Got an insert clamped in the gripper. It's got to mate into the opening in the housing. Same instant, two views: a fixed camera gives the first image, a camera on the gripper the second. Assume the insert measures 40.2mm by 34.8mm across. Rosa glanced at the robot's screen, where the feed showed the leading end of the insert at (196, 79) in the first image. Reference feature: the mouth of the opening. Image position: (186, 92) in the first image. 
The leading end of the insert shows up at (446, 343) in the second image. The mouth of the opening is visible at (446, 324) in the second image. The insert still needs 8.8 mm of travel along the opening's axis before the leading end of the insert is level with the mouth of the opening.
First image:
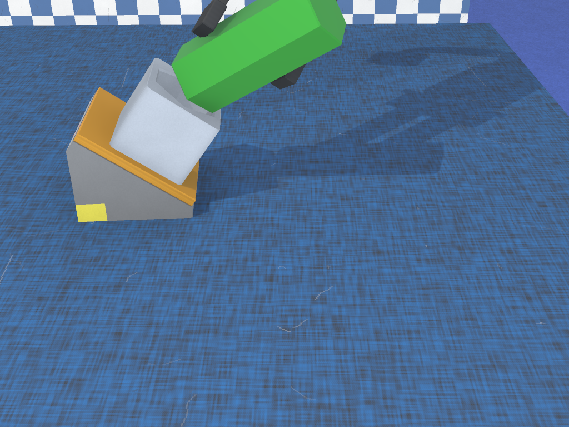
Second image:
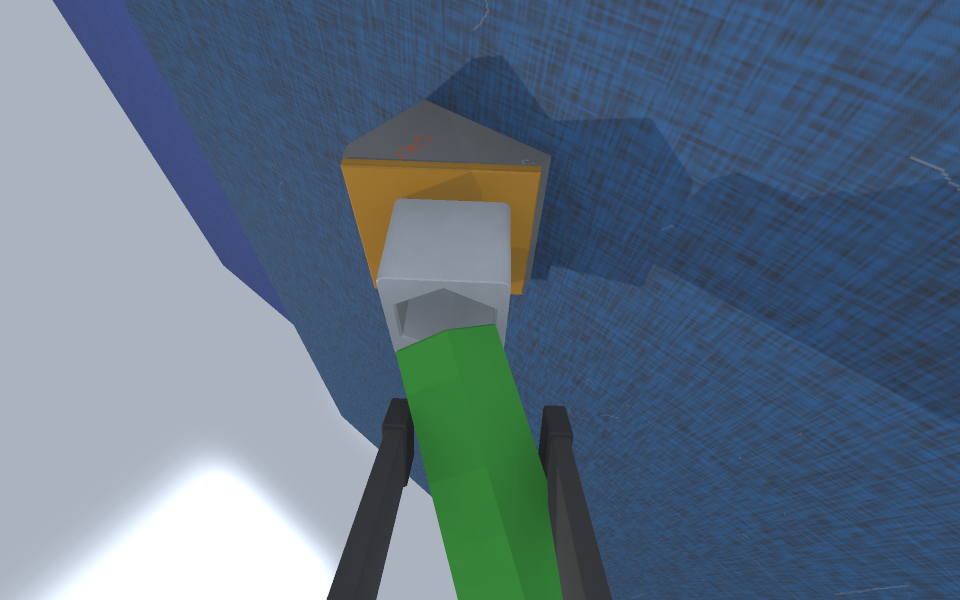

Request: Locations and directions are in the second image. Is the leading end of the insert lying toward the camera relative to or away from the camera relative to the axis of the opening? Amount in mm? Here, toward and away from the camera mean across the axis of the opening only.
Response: toward, 0.8 mm

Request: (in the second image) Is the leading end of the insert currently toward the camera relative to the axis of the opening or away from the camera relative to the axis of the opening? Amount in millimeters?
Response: toward, 0.8 mm

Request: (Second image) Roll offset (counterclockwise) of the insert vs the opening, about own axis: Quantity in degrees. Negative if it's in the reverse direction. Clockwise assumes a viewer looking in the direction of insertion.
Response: -1

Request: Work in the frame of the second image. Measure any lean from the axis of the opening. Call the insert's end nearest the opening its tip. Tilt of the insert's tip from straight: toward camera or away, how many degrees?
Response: Toward, 18°

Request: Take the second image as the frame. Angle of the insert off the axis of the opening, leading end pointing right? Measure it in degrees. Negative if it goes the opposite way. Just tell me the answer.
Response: -21

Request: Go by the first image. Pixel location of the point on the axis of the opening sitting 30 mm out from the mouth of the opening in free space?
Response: (215, 48)

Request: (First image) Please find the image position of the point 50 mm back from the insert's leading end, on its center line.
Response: (268, 39)

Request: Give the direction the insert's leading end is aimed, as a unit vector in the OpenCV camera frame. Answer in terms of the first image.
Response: [-0.80, 0.33, 0.50]

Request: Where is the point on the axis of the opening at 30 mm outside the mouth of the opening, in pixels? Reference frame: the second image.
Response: (438, 399)

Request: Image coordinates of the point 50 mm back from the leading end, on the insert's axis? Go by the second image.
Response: (487, 487)

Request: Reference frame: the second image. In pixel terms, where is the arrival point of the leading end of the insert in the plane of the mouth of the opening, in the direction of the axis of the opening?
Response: (448, 323)

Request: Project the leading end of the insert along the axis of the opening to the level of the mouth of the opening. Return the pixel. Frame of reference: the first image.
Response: (187, 92)

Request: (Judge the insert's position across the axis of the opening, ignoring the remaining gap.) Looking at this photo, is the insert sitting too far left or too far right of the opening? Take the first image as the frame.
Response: It's sitting too far right.

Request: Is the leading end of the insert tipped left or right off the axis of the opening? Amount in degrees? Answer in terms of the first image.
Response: left, 22 degrees
